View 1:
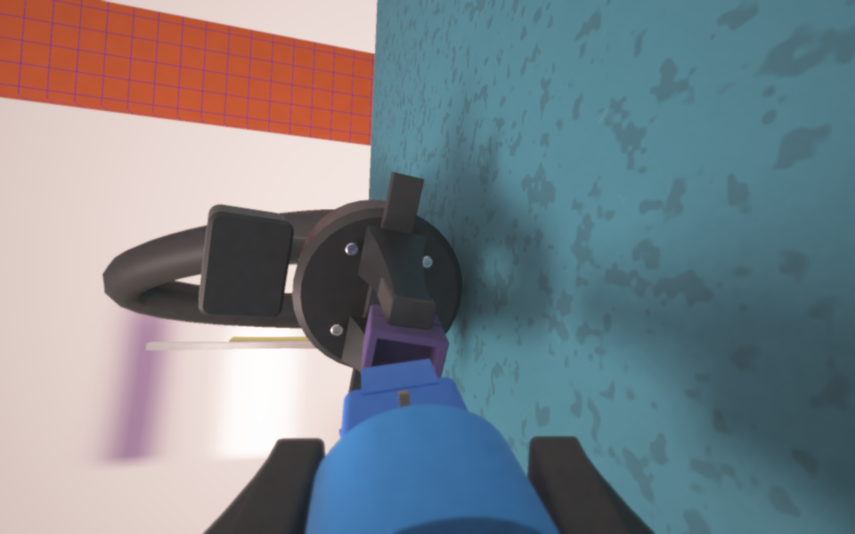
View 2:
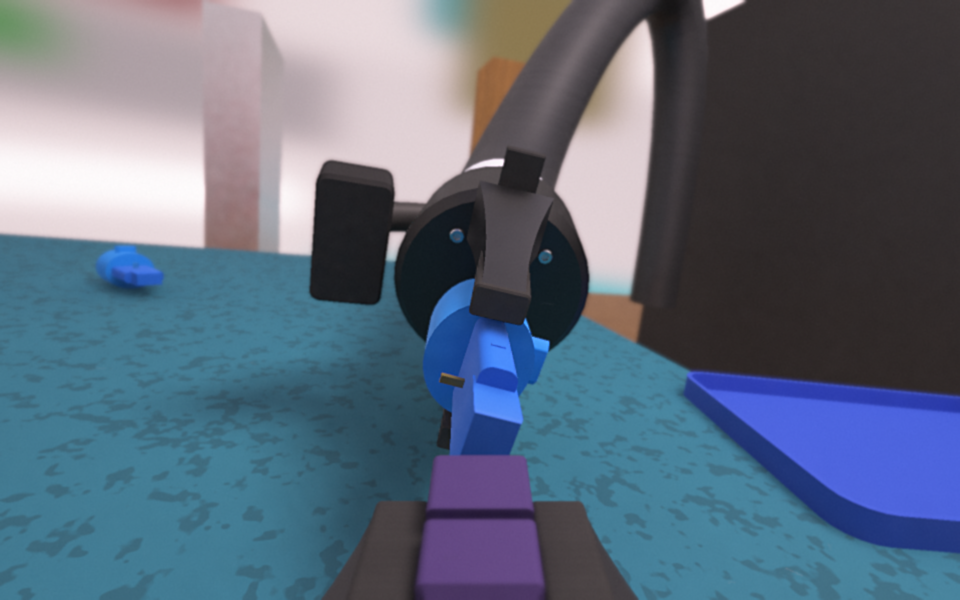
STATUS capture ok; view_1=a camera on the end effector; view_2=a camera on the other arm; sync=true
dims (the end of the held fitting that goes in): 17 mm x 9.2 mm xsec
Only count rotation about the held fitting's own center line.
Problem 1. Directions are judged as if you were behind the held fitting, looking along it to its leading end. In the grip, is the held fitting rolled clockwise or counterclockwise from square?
Counterclockwise
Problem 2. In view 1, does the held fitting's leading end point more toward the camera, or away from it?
Away
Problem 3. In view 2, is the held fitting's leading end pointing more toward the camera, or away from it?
Toward
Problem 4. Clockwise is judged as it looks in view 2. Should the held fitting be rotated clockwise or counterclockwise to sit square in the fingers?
Counterclockwise
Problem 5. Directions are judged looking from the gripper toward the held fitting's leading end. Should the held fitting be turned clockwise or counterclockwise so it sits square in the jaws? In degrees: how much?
4.5 deg clockwise
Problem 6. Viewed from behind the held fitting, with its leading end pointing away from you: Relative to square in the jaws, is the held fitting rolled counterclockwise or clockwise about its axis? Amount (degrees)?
4.5 deg counterclockwise
